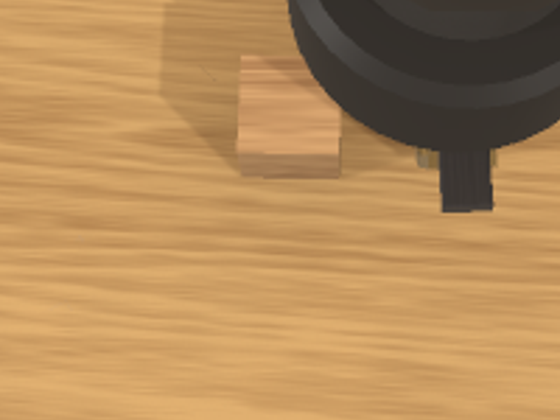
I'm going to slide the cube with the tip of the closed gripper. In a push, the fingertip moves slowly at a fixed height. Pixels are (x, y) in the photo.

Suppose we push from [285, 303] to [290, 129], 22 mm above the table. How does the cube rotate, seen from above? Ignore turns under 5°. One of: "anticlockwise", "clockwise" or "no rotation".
no rotation
